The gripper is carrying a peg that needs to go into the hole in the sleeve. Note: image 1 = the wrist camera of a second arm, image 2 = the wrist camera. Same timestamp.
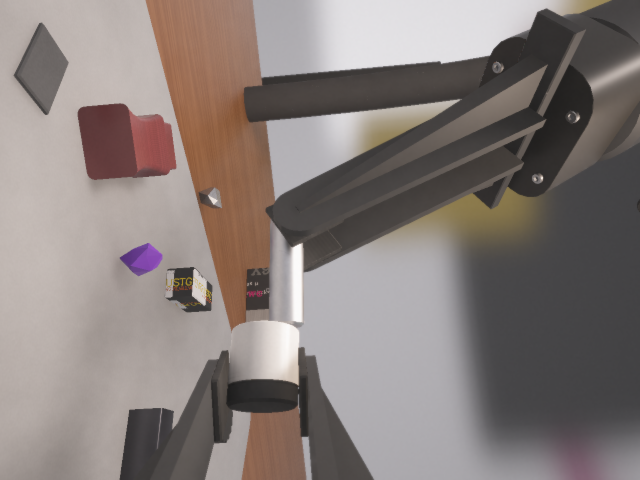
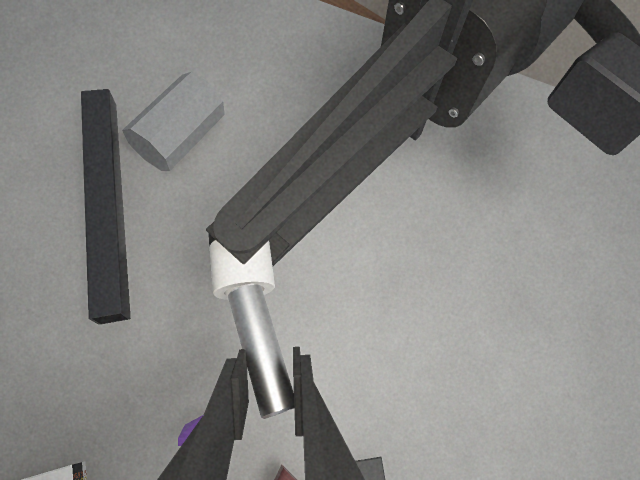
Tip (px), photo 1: [286, 326]
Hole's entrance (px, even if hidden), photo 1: [265, 331]
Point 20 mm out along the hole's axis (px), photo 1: [268, 276]
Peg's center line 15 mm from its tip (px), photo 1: [286, 282]
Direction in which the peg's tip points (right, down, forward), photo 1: [0.03, 0.94, -0.34]
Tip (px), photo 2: [244, 289]
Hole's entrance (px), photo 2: [244, 291]
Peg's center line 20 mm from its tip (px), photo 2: [260, 345]
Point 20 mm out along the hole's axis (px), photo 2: [250, 347]
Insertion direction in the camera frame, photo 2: [-0.16, -0.92, 0.37]
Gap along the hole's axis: 1.5 mm
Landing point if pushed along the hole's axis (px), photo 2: [243, 285]
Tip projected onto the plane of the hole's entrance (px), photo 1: [286, 330]

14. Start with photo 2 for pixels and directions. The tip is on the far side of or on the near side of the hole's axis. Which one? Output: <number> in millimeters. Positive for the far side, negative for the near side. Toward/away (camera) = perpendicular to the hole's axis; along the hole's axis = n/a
-7.0

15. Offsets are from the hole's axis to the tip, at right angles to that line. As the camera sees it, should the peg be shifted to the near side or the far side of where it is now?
the far side

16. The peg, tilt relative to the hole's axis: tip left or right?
Left

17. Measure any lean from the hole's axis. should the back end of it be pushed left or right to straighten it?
left

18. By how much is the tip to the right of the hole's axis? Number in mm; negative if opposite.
-0.1

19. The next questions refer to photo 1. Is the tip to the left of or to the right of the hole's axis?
Right

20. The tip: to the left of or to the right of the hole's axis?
Right
